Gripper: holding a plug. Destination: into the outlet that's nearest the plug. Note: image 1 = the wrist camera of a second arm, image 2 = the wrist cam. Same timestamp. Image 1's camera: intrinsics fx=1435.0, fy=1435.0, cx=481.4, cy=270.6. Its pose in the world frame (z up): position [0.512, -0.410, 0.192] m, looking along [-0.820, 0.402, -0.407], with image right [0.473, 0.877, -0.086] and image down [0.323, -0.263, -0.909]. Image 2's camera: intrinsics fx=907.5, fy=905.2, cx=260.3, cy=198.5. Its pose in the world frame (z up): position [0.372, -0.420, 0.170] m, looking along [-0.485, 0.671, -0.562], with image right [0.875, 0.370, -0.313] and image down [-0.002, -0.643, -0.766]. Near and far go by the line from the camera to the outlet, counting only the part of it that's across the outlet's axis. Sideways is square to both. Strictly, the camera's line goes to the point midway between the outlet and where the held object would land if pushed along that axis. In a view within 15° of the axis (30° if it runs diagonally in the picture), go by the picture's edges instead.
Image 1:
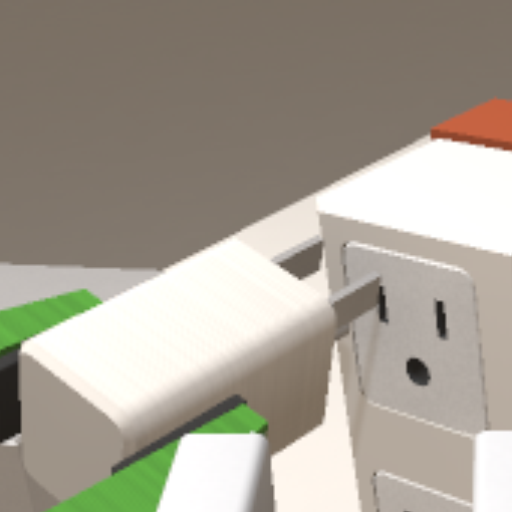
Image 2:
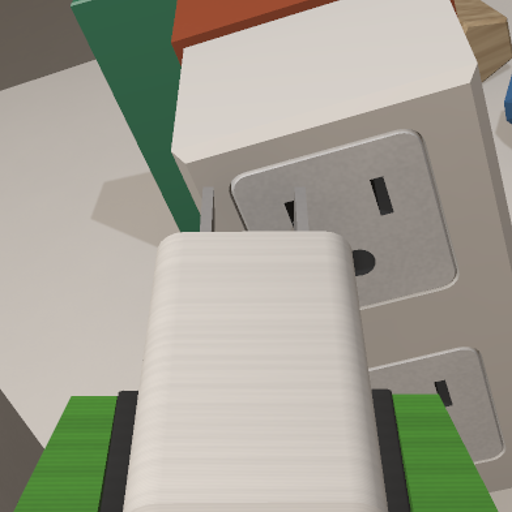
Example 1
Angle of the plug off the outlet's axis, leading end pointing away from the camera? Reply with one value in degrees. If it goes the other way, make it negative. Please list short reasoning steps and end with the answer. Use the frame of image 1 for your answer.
If it were straight, the plug would be seen about 51° from end-on
It's seen about 51° from end-on
Its rear end leans 51 - 51 = 0°
Answer: 0
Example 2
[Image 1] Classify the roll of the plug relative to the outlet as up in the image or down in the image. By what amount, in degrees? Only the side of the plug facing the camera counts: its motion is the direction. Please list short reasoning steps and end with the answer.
Across its leading end, its midline runs from [314, 274] to [377, 315]
Matched to the outlet, that would run from [314, 285] to [377, 303]
So it's rolled about 18° down in the image
Answer: Down, 18°
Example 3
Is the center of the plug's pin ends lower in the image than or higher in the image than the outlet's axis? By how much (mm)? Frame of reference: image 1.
Higher, 12.2 mm
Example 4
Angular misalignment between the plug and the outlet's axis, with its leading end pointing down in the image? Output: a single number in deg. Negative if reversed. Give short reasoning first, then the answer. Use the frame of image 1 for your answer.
Leading end at [345, 294]
50 mm back along its center line: [103, 431]
If it were straight, that would be at [104, 429]
The difference has a component of 0.8 px down in the image
At about 7.09 px/mm, that's 0.8 / 7.09 = 0.1 mm
Its rear end leans asin(0.1 / 50) = 0° that way
Answer: 0
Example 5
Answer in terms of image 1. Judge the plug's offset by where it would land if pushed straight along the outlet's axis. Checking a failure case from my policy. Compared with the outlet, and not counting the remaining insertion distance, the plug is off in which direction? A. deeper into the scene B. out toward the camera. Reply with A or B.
A
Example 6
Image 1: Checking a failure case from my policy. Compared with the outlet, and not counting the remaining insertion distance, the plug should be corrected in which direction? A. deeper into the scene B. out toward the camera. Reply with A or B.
B
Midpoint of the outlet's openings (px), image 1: [414, 340]
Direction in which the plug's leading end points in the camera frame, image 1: [0.62, -0.38, 0.69]
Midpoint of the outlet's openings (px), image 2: [348, 234]
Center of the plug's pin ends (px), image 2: [254, 231]
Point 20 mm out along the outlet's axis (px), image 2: [362, 329]
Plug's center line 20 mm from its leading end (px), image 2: [254, 330]
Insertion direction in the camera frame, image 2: [-0.01, -0.59, 0.81]
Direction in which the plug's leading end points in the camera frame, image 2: [-0.01, -0.60, 0.80]
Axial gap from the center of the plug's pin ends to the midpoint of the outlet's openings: 1.9 mm
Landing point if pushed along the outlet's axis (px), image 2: [254, 223]
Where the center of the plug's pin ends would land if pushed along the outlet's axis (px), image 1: [353, 290]
